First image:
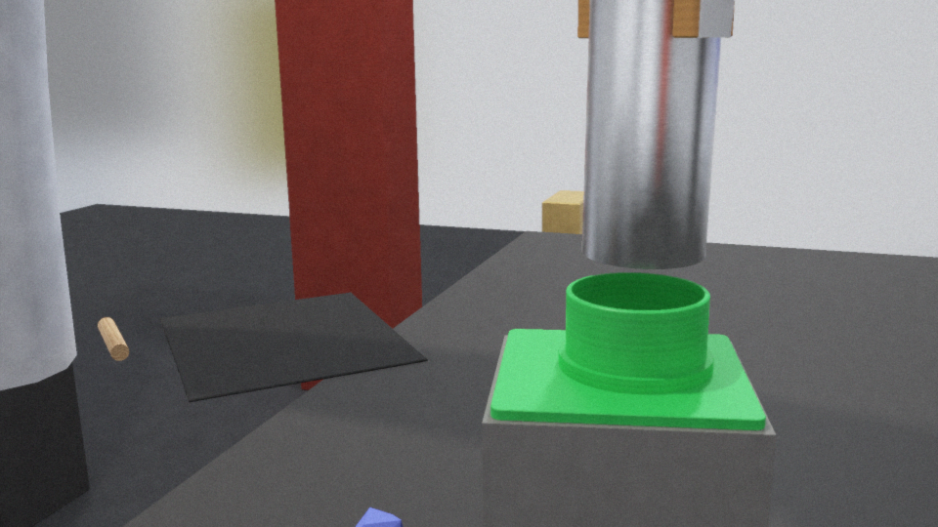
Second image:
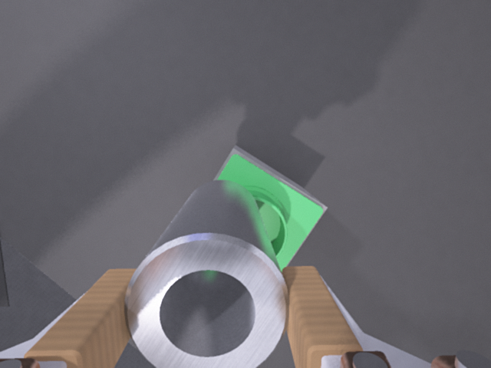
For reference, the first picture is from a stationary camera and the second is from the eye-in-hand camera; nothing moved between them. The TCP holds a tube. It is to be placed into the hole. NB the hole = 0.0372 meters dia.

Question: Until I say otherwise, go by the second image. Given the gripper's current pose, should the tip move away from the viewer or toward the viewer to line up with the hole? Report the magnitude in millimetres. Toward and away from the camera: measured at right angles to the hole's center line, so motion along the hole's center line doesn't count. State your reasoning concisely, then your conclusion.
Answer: The second image: tip at (221, 216), hole at (249, 234)
The first image: tip at (642, 252), hole at (637, 290)
Let g be the gap along the axis, d the offset away from the second image's camera, and s the offset to the right in the second image
s ≈ -14.2 mm
In the second image it looks -9.8 mm out along the axis: 0.34 g + 0.93 d + 0.13 s = -9.8
In the first image it looks 11.5 mm out along the axis: 0.96 g - 0.15 d - 0.24 s = 11.5
Solving: g = 6.7 mm, d = -11.0 mm
Answer: Away, 11.0 mm

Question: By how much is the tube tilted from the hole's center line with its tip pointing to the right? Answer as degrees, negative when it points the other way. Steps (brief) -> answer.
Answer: Tip at (221, 216)
50 mm back along its center line: (215, 262)
If it were straight, that would be at (211, 262)
The difference has a component of 4.1 px to the right
At about 3.25 px/mm, that's 4.1 / 3.25 = 1.3 mm
Its tail end leans asin(1.3 / 50) = 1° that way, so its tip points to the left
Answer: -1
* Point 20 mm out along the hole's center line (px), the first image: (639, 221)
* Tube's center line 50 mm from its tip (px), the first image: (651, 82)
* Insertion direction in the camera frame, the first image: [0.02, 0.97, 0.25]
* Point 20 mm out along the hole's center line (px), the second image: (250, 249)
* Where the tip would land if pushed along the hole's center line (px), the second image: (222, 212)
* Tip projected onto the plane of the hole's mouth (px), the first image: (642, 273)

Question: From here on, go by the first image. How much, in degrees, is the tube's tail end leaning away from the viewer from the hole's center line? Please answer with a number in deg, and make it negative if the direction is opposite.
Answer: -1

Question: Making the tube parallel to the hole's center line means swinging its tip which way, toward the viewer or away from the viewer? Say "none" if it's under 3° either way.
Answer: none
